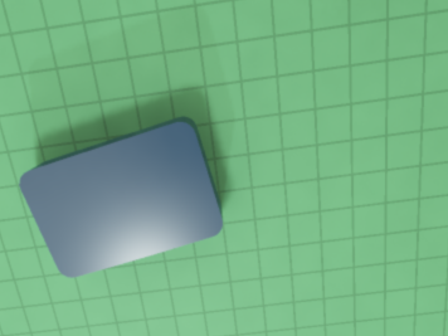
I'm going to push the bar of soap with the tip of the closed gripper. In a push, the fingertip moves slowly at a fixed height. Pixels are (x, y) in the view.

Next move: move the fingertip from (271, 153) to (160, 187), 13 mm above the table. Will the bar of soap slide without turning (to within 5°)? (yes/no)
yes
